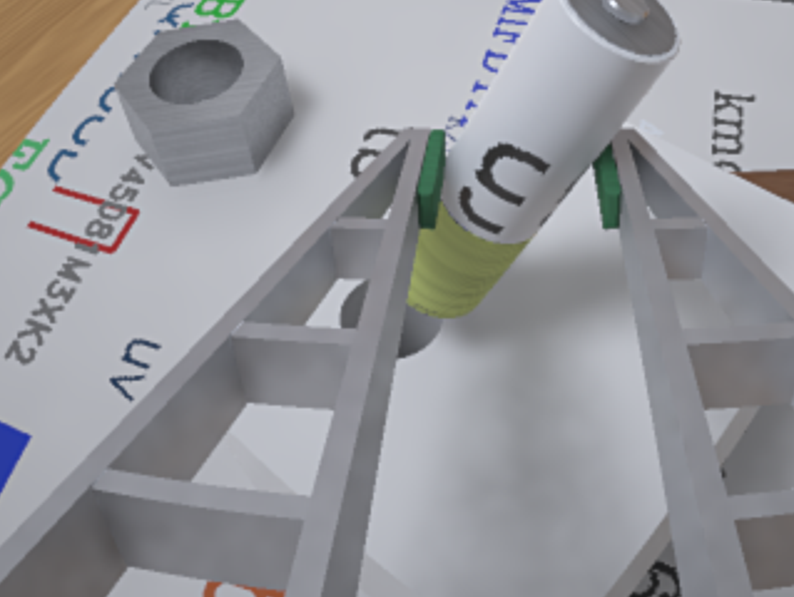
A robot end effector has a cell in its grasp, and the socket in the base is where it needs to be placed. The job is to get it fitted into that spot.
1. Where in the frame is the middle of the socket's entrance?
(391, 315)
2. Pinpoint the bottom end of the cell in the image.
(435, 274)
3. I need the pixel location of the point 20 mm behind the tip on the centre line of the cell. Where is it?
(496, 189)
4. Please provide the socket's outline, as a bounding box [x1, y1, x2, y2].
[340, 273, 443, 359]
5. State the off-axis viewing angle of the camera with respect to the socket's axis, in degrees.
33
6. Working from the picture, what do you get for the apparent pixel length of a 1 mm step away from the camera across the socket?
5.6
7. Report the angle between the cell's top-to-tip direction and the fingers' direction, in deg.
72
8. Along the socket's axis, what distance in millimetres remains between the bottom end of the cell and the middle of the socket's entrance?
11 mm
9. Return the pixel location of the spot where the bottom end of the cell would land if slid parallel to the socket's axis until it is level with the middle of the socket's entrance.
(440, 318)
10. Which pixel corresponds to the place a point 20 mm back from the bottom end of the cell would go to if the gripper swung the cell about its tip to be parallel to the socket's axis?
(423, 176)
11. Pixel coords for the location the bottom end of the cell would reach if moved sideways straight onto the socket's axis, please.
(382, 270)
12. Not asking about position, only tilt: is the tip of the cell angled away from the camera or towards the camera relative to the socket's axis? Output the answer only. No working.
Away
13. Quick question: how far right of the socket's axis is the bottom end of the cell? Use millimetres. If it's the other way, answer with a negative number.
7
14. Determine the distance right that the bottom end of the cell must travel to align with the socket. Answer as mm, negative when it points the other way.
-7
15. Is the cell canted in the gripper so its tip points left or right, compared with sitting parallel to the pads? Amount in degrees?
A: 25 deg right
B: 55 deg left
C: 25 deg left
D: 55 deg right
C
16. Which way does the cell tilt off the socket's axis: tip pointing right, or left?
Left
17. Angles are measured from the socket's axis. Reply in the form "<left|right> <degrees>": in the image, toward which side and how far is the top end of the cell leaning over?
right 25
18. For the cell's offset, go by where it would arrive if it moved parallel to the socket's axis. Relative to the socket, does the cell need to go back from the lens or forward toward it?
Back from the lens, 2 mm.
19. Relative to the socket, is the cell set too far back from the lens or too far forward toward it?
Too far forward toward the lens, 2 mm.
